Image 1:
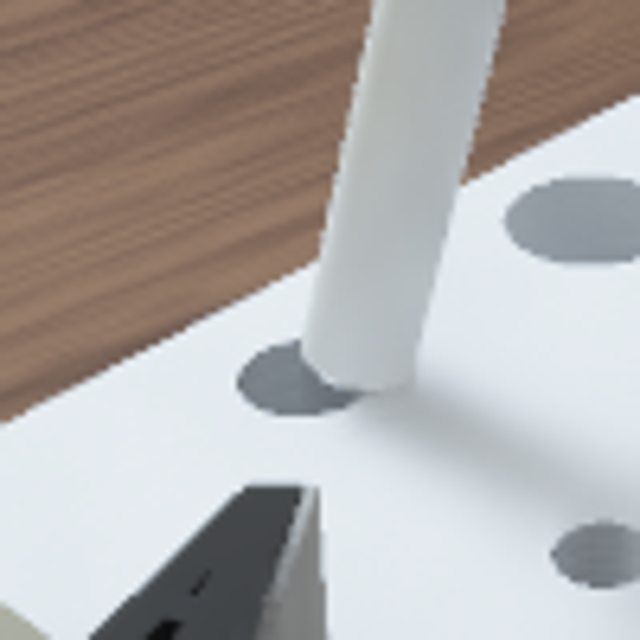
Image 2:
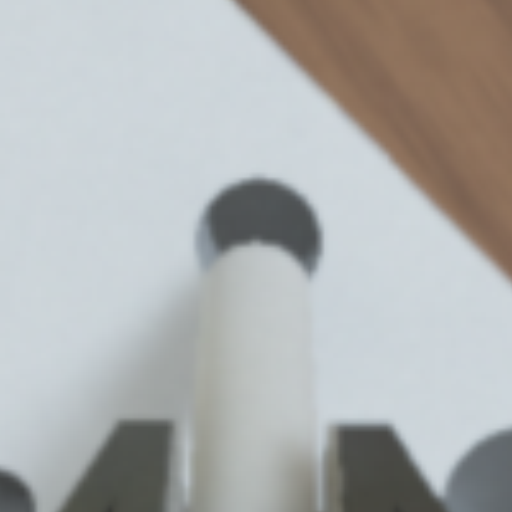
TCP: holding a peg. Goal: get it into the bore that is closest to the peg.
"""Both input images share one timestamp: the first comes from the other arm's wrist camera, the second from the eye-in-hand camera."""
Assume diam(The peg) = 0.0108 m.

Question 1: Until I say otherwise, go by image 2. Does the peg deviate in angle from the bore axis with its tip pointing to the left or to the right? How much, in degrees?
left, 1°
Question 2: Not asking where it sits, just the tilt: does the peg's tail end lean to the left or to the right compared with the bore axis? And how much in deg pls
right, 1°
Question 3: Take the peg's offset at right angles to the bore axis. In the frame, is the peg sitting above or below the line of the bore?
Below
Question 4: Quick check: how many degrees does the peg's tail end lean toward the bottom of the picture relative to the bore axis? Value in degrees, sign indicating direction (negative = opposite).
15
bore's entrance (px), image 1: [305, 377]
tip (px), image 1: [354, 367]
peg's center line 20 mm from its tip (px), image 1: [397, 183]
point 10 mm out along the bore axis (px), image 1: [296, 287]
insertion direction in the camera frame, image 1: [0.00, 0.77, 0.64]
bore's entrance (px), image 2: [258, 242]
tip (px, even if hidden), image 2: [256, 290]
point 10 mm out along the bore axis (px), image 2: [256, 251]
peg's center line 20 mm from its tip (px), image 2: [255, 370]
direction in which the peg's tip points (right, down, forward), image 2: [0.02, -0.45, 0.89]
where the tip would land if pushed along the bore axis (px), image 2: [256, 289]
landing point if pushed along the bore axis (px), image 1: [355, 378]
